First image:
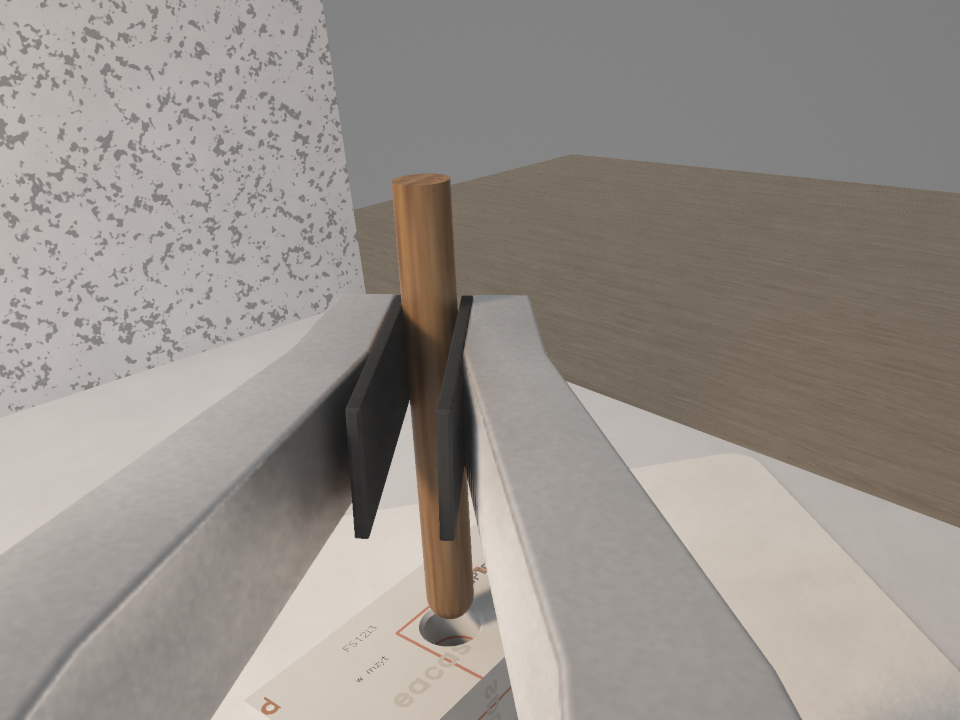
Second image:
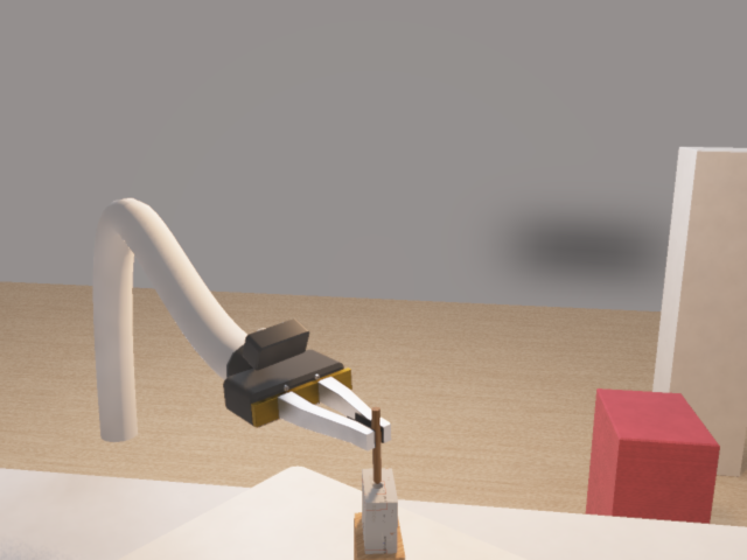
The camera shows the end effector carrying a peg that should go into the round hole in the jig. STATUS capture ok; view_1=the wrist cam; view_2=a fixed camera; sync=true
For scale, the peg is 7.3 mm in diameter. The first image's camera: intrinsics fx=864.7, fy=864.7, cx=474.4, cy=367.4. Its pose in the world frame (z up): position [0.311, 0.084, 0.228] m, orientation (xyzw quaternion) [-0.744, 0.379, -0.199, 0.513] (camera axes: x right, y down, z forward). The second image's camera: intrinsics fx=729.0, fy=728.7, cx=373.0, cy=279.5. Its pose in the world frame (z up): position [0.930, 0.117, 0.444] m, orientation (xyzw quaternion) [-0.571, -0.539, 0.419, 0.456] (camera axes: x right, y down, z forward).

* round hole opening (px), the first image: (451, 623)
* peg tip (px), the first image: (451, 613)
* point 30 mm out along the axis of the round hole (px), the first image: (430, 455)
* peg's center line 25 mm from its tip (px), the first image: (441, 473)
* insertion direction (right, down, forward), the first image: [0.09, 0.91, 0.40]
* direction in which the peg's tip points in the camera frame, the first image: [0.05, 0.92, 0.40]
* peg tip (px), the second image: (377, 483)
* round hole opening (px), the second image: (377, 485)
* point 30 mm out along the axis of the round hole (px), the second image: (378, 452)
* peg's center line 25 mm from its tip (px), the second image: (376, 456)
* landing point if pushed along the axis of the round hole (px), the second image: (377, 485)
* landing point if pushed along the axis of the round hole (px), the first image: (452, 623)
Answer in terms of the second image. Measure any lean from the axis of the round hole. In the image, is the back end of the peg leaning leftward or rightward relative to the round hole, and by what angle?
Leftward, 2°
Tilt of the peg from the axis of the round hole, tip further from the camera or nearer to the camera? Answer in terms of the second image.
further
